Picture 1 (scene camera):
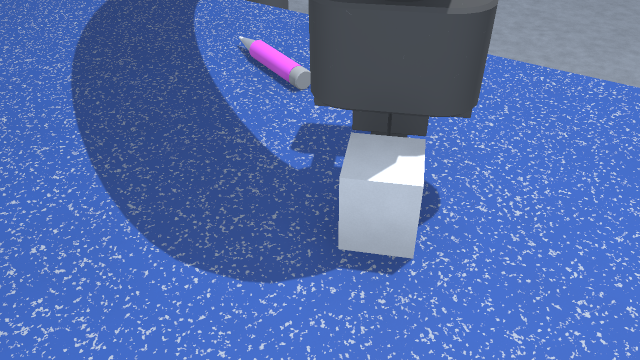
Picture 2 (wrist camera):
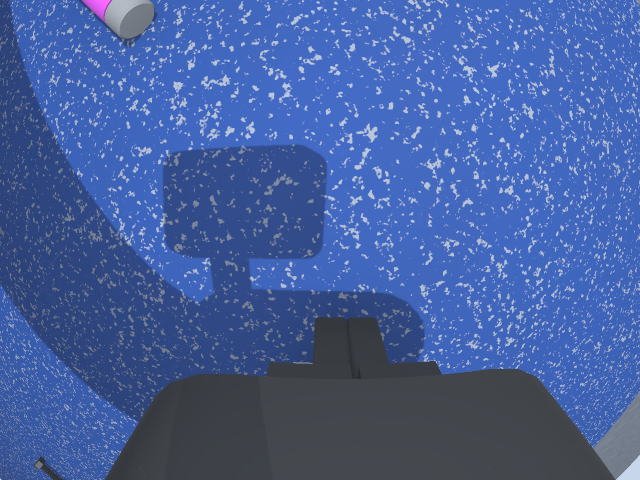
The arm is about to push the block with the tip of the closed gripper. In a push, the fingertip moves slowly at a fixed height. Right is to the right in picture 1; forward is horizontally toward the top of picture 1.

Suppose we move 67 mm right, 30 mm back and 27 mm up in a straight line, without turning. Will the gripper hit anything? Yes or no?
No
